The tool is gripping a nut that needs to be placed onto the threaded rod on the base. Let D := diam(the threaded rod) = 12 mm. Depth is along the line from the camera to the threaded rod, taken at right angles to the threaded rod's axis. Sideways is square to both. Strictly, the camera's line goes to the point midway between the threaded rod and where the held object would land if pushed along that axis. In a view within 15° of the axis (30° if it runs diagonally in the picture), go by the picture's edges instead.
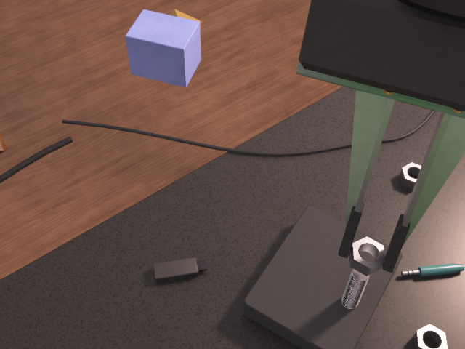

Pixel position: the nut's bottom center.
(364, 260)
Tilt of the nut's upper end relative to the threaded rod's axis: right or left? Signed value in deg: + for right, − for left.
+4
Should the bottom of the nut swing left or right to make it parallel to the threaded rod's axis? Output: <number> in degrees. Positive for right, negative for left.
+4
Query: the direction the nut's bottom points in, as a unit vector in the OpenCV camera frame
[-0.08, 0.59, 0.80]
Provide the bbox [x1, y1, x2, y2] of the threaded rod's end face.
[352, 264, 370, 280]
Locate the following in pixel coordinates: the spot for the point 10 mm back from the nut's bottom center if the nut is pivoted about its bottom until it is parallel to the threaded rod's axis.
(367, 252)
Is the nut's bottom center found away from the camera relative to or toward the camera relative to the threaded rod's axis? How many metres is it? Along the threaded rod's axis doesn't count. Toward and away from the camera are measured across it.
Away, 0.002 m
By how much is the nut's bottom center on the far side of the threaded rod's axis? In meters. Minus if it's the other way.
+0.002
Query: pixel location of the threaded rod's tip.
(361, 272)
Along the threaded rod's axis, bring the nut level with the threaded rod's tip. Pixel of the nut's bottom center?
(361, 269)
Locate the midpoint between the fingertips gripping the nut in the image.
(366, 258)
